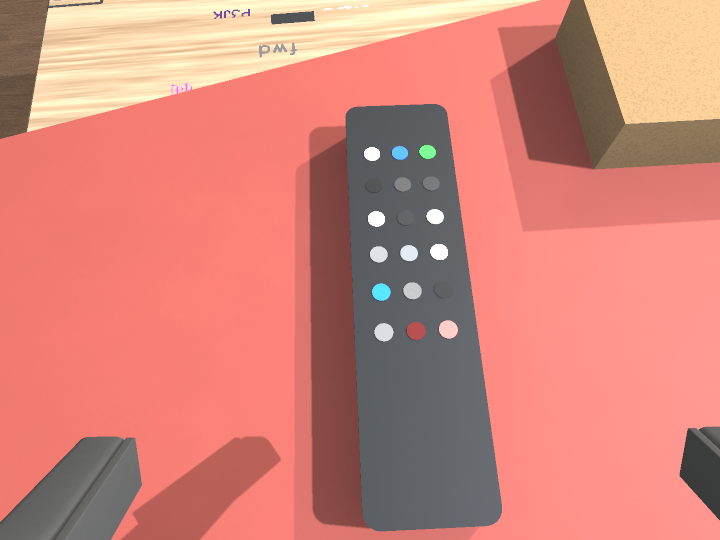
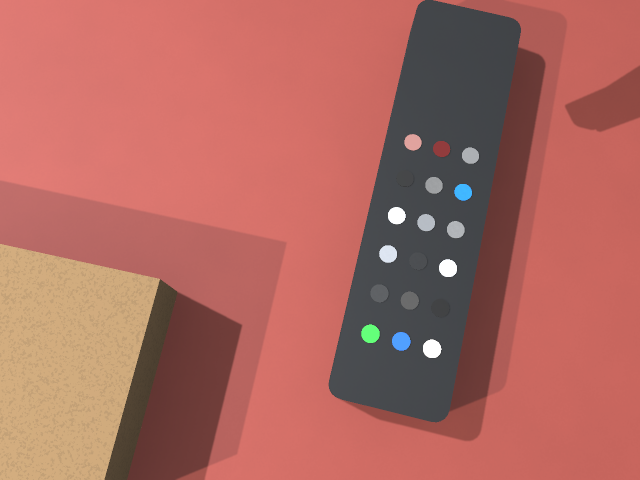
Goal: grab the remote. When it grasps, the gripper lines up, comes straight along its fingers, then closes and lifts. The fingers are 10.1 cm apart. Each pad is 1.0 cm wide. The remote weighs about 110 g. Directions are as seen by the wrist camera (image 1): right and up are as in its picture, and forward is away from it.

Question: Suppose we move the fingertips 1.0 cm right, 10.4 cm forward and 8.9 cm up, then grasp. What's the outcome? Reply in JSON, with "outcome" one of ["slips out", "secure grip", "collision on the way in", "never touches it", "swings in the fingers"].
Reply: {"outcome": "never touches it"}

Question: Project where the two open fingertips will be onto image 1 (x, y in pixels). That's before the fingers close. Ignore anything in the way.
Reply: [277, 127] and [543, 124]

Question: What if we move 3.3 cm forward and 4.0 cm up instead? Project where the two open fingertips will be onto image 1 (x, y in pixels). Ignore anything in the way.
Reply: [194, 251] and [602, 245]

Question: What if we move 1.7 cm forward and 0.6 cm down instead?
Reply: [171, 460] and [636, 452]

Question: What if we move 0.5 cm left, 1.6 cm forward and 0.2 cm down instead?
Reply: [147, 442] and [615, 434]

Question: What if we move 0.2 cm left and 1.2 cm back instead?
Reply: [95, 487] and [715, 476]
